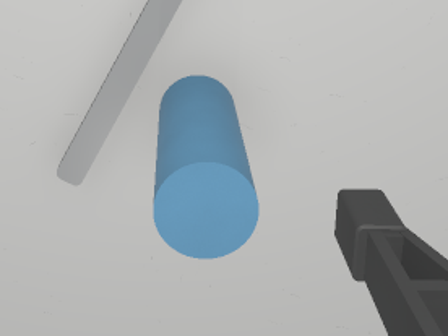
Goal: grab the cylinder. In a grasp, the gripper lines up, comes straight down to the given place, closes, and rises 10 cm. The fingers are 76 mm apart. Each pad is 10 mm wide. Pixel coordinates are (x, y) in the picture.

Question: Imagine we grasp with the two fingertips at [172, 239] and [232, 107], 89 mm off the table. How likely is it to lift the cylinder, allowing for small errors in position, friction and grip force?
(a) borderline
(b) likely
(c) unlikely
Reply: b
